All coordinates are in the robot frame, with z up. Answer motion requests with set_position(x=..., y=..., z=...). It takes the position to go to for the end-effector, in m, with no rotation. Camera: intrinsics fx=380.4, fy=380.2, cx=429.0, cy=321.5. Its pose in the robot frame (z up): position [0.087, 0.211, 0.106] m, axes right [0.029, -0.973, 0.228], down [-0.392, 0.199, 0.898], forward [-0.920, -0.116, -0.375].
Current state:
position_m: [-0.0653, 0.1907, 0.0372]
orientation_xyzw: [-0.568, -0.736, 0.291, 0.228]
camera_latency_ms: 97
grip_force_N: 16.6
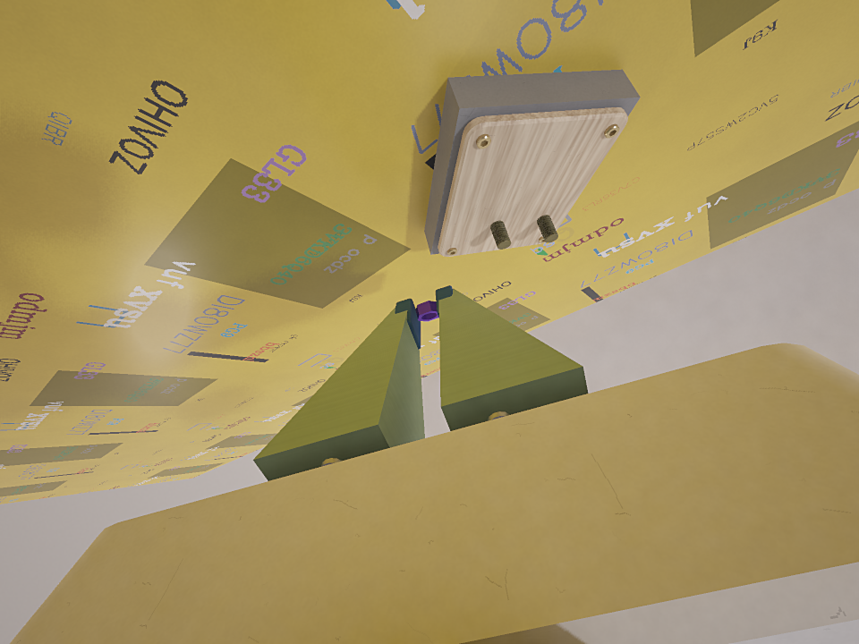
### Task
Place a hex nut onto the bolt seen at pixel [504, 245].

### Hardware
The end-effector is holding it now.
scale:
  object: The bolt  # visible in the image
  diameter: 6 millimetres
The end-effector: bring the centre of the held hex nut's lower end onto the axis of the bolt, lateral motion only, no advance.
set_position(x=-0.0444, y=0.1569, z=0.0372)
